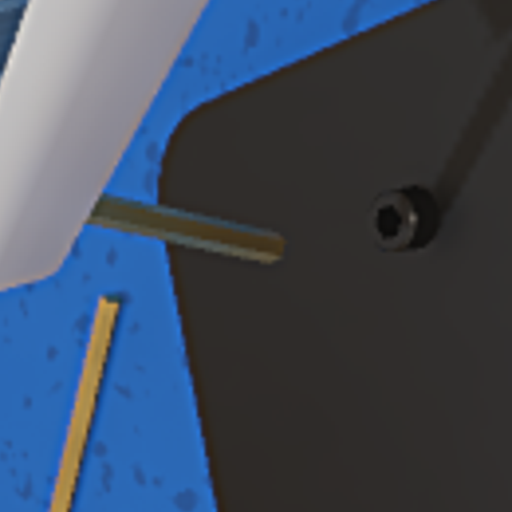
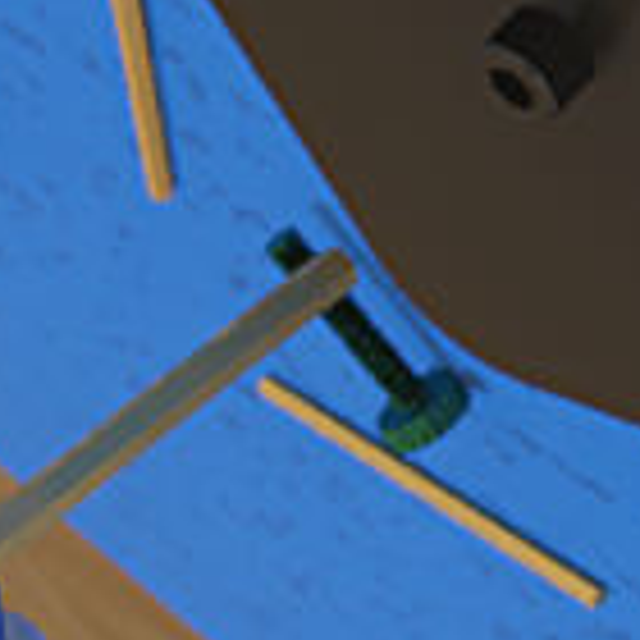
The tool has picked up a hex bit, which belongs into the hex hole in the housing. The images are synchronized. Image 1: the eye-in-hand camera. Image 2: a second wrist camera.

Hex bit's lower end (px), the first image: x=274, y=248
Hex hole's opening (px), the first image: x=388, y=222
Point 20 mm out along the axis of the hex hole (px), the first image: x=237, y=246
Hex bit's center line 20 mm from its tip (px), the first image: x=129, y=216
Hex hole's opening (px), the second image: x=510, y=88
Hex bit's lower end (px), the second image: x=343, y=264
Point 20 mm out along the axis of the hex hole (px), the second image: x=286, y=318
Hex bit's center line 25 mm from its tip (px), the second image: x=52, y=493
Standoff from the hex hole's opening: 14.9 mm
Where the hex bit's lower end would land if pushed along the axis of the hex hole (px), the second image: x=508, y=95
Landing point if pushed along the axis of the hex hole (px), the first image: x=385, y=229

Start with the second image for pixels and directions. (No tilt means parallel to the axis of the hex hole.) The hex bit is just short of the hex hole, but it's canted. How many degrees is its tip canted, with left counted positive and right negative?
-7°

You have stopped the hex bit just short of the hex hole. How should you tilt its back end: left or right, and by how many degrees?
Right, 7°

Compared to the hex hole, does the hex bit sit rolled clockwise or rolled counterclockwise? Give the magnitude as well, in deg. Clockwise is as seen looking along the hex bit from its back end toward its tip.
Hard to tell from this view: somewhere between 1° clockwise and 34° counterclockwise. I'd look again from closer, or from another side.

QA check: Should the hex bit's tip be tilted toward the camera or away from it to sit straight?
The tip should be tilted 16° toward the camera.
